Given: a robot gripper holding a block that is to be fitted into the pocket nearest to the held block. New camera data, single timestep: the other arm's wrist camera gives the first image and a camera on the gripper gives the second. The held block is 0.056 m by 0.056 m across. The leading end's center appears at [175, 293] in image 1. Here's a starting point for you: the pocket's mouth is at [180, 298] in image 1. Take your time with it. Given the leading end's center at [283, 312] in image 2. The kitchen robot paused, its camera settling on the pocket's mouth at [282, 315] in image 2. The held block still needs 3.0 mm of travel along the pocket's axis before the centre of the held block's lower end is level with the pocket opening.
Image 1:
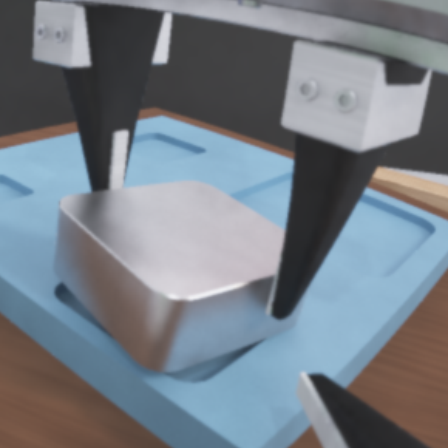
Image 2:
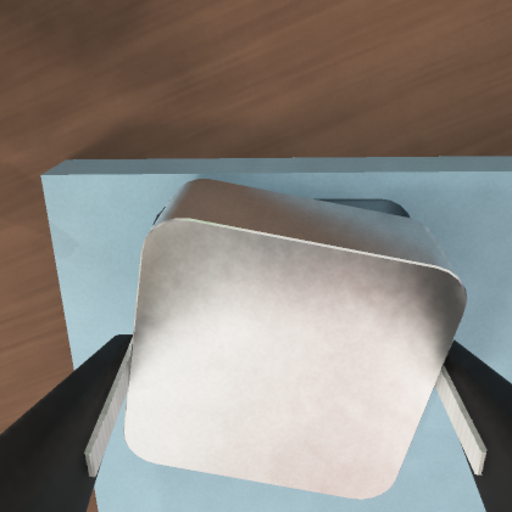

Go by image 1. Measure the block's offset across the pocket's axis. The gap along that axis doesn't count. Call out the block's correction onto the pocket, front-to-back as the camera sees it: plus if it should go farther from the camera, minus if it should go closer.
+2 mm
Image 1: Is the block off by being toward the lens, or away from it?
Toward the lens, 2 mm.
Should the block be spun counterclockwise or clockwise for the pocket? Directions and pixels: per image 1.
Counterclockwise
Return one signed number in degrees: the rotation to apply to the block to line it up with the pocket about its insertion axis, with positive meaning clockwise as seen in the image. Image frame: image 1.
-11
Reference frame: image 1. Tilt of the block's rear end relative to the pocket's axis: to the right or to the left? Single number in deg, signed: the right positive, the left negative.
4
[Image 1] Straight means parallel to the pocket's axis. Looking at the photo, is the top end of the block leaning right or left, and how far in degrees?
Right, 4°
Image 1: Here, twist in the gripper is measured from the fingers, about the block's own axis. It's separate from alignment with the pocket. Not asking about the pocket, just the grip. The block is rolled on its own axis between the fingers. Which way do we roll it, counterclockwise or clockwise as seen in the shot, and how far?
Counterclockwise, 11°
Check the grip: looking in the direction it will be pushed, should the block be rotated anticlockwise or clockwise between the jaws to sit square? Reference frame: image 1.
It should be rotated anticlockwise between the jaws.
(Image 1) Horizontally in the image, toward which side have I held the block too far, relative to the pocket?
The left.
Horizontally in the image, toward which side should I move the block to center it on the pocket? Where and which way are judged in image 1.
The right.
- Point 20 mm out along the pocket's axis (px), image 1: [188, 237]
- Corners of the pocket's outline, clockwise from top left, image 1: [42, 289], [171, 236], [309, 306], [191, 392]
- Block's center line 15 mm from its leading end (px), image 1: [185, 247]
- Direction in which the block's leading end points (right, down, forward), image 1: [-0.10, 0.87, 0.49]
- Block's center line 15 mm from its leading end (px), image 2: [281, 355]
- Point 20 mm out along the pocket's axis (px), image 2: [285, 370]
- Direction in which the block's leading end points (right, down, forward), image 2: [0.05, -0.39, 0.92]
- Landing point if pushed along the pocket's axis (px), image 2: [282, 305]
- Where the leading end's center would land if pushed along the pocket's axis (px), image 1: [173, 301]
